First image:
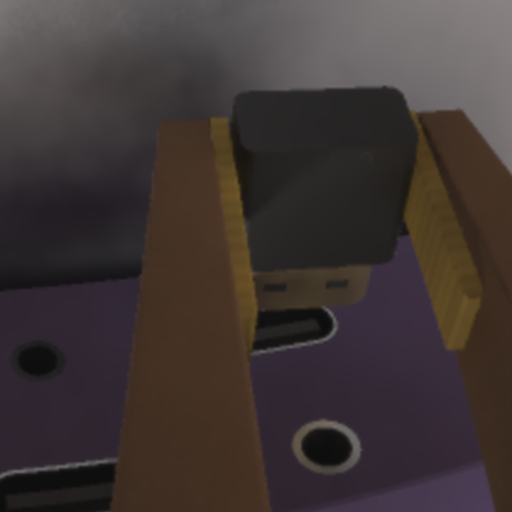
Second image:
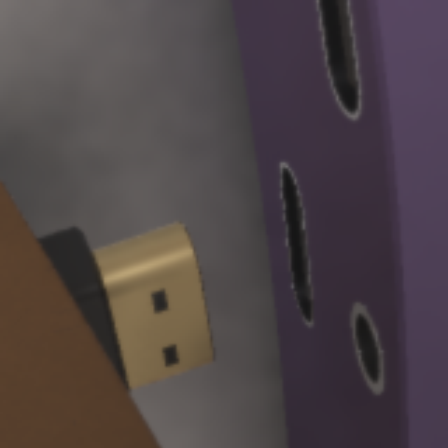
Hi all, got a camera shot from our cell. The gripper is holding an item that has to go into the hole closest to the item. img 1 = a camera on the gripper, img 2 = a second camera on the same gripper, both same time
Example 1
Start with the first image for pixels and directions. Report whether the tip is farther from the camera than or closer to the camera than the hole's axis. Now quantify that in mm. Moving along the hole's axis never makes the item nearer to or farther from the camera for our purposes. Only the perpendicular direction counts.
4.1 mm closer
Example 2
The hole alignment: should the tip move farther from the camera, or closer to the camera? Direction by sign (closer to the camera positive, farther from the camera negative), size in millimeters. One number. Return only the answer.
-4.1
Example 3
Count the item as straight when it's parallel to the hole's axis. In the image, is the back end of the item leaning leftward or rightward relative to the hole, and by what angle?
Leftward, 2°
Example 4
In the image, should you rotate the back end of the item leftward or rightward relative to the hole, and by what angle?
Rightward, 2°
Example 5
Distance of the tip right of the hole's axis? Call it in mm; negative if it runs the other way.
2.5
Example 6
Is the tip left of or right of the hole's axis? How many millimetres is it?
2.5 mm right
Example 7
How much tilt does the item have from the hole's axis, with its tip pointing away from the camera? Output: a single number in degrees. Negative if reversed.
4
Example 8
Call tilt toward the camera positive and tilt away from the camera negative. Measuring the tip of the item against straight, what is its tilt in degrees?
-4°
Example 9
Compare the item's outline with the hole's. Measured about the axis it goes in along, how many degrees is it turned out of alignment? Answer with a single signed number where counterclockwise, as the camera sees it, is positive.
-12 degrees
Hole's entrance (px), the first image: (271, 328)
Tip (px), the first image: (298, 290)
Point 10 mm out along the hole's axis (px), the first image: (281, 283)
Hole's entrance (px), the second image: (297, 245)
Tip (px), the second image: (198, 293)
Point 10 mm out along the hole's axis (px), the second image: (216, 268)
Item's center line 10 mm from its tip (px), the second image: (113, 322)
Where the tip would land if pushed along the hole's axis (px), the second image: (310, 262)
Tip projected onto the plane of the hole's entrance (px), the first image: (283, 351)
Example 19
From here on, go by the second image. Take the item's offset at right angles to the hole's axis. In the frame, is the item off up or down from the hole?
down
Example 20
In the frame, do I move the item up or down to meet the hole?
up
